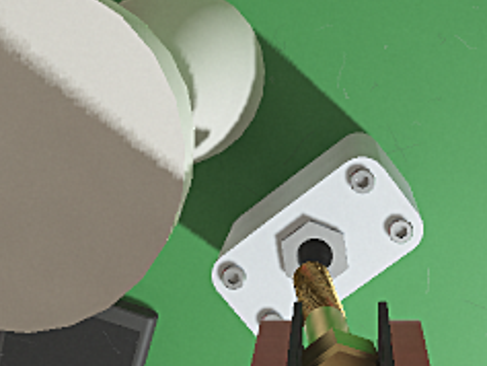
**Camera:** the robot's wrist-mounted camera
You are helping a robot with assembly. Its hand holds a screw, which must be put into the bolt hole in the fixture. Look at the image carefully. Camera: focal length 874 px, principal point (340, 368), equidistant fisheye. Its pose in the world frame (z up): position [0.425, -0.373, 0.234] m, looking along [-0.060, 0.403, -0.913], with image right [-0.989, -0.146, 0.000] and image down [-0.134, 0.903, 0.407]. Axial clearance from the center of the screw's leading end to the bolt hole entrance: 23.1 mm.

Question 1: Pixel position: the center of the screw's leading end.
(311, 278)

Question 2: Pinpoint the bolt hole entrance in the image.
(314, 255)

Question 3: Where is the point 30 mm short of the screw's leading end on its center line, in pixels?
(330, 340)

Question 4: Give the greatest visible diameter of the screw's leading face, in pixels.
37 px

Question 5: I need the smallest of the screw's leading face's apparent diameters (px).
34 px

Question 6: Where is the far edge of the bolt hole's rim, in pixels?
(312, 273)

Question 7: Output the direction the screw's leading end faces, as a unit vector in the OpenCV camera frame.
[-0.14, -0.45, 0.88]

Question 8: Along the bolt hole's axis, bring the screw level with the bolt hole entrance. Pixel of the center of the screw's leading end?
(314, 247)

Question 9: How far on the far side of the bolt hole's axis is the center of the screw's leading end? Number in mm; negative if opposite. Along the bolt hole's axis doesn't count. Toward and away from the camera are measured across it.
-2.0

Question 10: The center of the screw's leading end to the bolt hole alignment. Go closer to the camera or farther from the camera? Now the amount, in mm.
Farther, 2.0 mm

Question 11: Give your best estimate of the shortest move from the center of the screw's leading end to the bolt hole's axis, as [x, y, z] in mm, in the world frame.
[-0.3, 2.0, 0.0]

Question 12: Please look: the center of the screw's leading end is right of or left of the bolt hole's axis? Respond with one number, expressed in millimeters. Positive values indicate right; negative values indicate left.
-0.2

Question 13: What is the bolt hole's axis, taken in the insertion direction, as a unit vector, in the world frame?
[0.00, 0.00, -1.00]

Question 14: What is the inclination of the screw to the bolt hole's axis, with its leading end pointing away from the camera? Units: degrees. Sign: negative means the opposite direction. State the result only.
-2

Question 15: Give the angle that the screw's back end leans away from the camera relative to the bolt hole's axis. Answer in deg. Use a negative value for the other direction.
+2

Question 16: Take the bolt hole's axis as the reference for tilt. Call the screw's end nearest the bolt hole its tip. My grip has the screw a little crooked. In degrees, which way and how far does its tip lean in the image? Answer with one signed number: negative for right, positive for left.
8°

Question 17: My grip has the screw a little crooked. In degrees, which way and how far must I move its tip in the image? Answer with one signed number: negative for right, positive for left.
-8°
